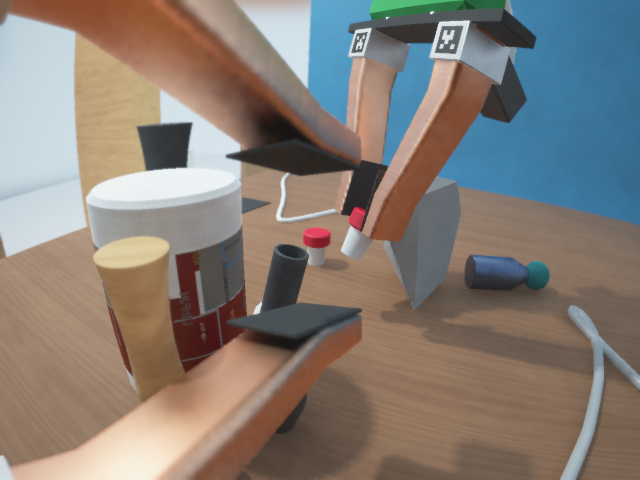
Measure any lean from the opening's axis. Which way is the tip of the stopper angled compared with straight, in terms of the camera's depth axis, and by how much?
Toward the camera, 6.6°
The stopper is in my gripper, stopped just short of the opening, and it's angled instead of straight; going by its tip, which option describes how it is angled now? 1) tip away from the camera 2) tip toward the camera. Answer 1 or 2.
2
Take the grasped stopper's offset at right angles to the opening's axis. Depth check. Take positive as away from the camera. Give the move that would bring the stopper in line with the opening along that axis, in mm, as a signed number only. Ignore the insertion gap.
-14
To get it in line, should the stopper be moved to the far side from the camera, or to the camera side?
To the camera side, 14 mm.
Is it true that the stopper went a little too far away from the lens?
Yes
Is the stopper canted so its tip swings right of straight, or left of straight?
Left
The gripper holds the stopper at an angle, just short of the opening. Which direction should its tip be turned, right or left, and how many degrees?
Right, 10.2 degrees
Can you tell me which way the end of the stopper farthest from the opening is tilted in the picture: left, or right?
Right
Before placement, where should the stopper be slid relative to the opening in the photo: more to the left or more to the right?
It should be slid more to the left.
